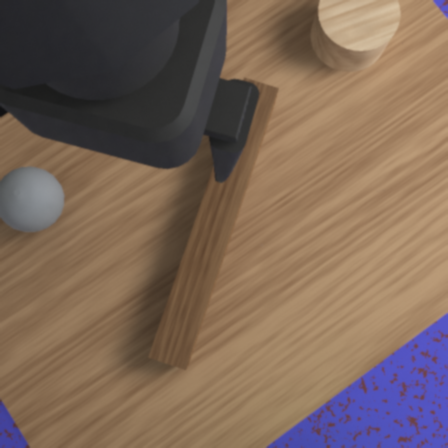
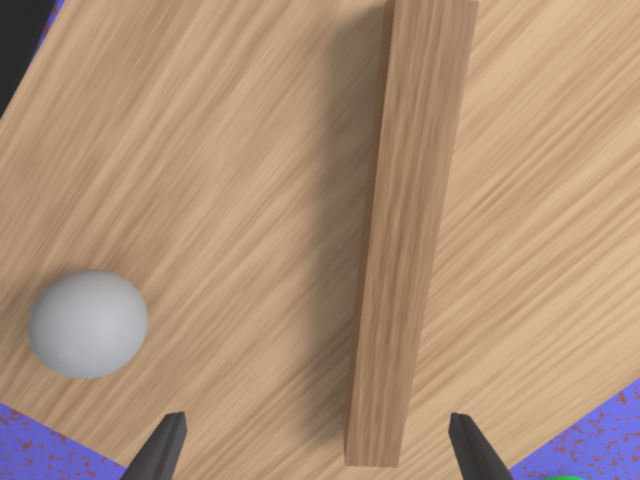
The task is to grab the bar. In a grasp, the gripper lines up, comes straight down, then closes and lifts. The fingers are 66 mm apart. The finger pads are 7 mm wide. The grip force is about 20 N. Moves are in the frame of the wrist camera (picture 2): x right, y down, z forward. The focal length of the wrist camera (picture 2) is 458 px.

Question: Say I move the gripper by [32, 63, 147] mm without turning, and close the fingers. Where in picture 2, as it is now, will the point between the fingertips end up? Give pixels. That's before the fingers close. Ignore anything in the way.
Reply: [374, 429]

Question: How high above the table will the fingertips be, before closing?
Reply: 7 mm

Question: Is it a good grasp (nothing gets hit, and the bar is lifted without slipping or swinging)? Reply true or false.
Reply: true

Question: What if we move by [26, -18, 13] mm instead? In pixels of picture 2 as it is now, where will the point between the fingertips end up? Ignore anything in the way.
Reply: [410, 339]
